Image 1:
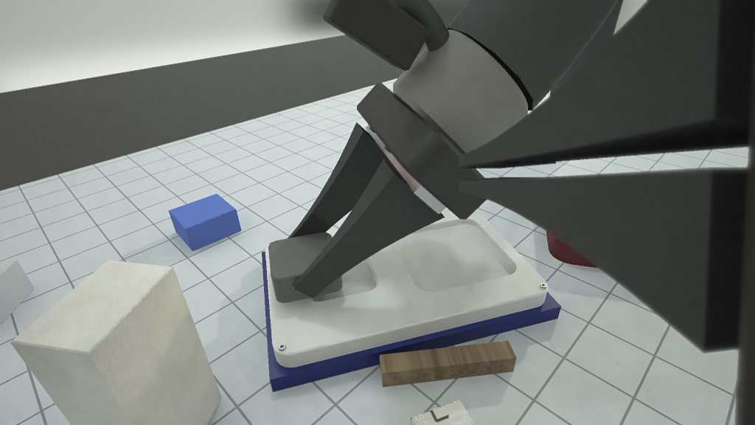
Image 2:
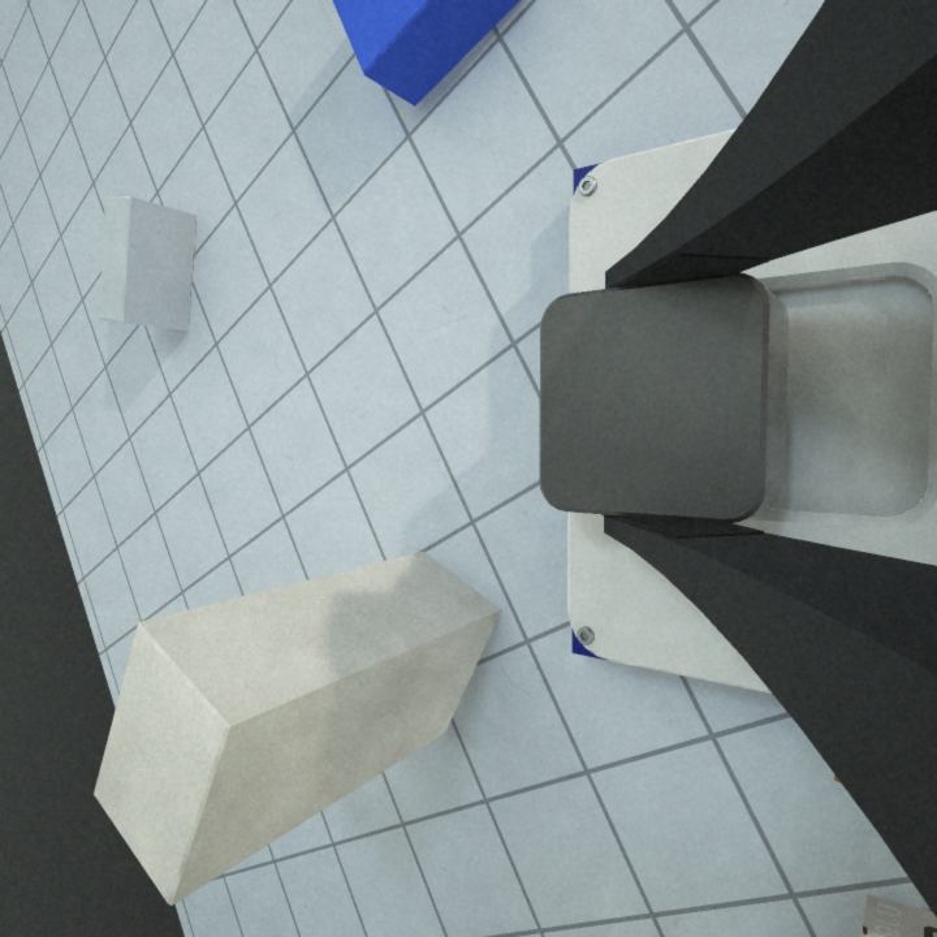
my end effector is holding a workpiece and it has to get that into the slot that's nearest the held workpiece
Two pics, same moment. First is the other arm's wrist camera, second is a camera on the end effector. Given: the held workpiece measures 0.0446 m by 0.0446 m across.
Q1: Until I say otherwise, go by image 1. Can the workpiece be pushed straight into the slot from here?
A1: Not yet. Shift the workpiece 2.3 cm right and 0.3 cm farther from the camera. Then push it straight in.
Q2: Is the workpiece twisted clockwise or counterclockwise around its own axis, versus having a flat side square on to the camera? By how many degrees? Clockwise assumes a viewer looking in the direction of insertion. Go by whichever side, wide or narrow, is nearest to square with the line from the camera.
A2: Counterclockwise, 2°
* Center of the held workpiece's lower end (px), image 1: (306, 277)
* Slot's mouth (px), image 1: (339, 273)
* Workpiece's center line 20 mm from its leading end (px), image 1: (303, 253)
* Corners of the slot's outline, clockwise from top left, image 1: (303, 260), (362, 249), (378, 287), (312, 301)
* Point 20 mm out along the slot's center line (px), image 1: (337, 250)
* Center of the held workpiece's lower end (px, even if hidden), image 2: (674, 405)
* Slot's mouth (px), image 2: (793, 399)
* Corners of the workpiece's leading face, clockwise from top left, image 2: (584, 315), (785, 293), (779, 510), (582, 498)
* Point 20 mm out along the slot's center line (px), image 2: (773, 395)
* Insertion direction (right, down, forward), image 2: [0.57, -0.05, 0.82]
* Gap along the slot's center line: 0.3 cm
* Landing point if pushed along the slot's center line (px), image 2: (678, 405)
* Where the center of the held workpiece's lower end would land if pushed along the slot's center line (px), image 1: (307, 280)
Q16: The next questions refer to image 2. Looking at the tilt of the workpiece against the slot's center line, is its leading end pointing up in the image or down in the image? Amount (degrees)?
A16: Down, 1°
